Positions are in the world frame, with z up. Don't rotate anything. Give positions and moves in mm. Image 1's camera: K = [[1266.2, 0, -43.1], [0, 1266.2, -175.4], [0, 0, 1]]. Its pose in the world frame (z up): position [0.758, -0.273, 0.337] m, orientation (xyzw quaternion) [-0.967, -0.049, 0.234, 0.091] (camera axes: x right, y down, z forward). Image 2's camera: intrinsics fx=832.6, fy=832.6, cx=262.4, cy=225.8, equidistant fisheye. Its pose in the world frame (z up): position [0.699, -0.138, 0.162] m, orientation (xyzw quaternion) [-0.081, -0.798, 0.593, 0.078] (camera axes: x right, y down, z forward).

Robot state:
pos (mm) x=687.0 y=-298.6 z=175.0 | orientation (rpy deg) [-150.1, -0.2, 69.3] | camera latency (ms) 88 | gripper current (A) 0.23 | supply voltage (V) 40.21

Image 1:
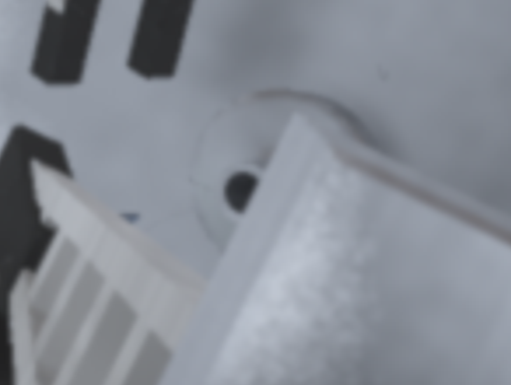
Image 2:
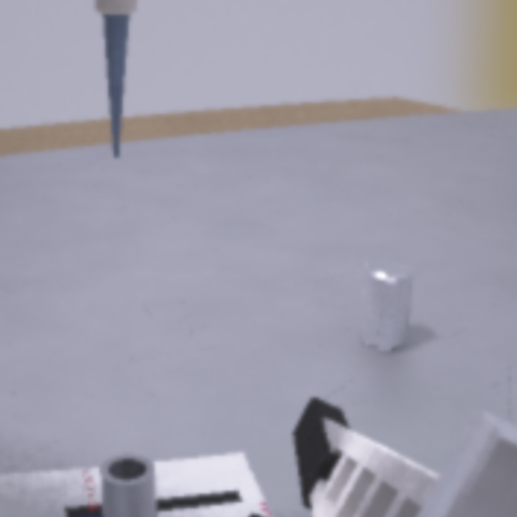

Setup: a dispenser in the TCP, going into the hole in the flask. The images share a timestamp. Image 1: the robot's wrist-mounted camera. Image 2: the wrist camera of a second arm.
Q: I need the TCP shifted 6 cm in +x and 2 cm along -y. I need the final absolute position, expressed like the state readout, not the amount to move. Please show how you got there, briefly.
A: Now at x=687.0 y=-298.6 z=175.0
Move by x=60.0 y=-20.0 z=0.0
x: 687.0 + 60.0 = 747.0
y: -298.6 - 20.0 = -318.6
z: 175.0 + 0.0 = 175.0
So: x=747.0 y=-318.6 z=175.0
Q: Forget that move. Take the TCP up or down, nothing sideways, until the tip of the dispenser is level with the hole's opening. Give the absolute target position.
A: x=687.0 y=-298.6 z=102.6
